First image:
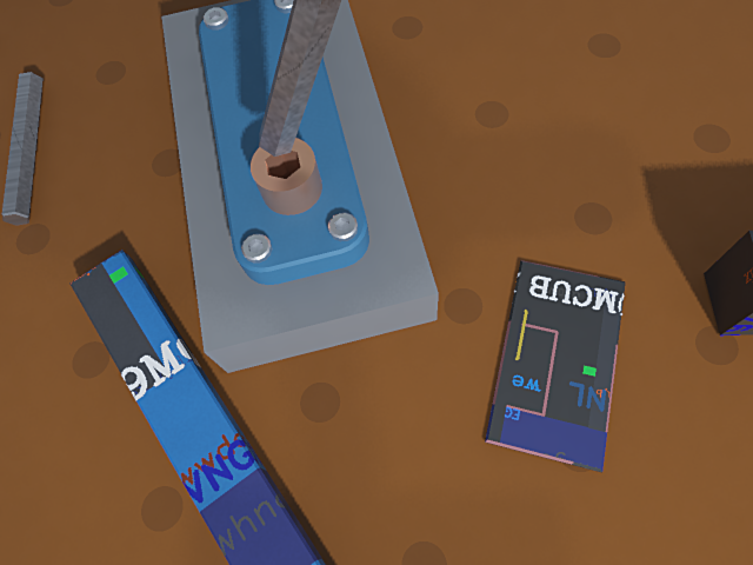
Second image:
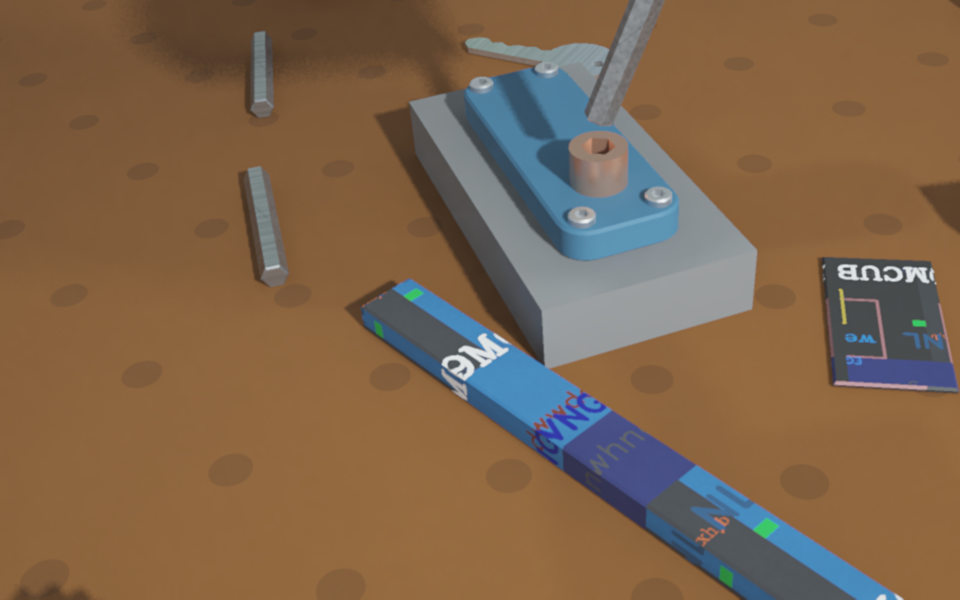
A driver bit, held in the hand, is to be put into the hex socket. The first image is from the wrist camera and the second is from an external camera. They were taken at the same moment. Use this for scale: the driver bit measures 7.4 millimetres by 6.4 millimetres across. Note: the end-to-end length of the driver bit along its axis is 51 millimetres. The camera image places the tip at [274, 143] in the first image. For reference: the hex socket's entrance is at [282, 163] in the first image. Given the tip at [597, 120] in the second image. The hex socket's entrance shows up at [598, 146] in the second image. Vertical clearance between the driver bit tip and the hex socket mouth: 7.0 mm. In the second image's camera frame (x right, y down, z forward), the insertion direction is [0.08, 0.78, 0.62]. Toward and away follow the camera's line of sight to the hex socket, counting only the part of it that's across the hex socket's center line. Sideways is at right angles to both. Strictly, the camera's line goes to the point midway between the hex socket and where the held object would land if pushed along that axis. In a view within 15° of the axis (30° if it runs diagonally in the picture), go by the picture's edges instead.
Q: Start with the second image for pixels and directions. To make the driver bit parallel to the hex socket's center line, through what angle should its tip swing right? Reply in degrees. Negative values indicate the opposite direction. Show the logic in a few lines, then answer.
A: Tip at [597, 120]
20 mm back along its center line: [630, 40]
If it were straight, that would be at [596, 41]
The difference has a component of 34.2 px right
At about 4.53 px/mm, that's 34.2 / 4.53 = 7.5 mm
Its top leans asin(7.5 / 20) = 22° that way, so its tip points left
=> 22
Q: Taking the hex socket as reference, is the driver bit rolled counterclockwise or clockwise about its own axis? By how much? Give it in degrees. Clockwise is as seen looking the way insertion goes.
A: 12 deg clockwise
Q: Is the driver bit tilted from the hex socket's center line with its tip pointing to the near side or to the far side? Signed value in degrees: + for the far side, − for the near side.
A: -9
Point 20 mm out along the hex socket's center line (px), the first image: [259, 100]
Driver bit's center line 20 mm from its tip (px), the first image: [296, 70]
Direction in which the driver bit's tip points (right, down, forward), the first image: [-0.33, 0.45, 0.83]
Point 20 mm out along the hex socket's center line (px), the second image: [597, 69]
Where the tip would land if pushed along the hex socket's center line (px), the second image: [598, 146]
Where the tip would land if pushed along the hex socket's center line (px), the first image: [282, 163]
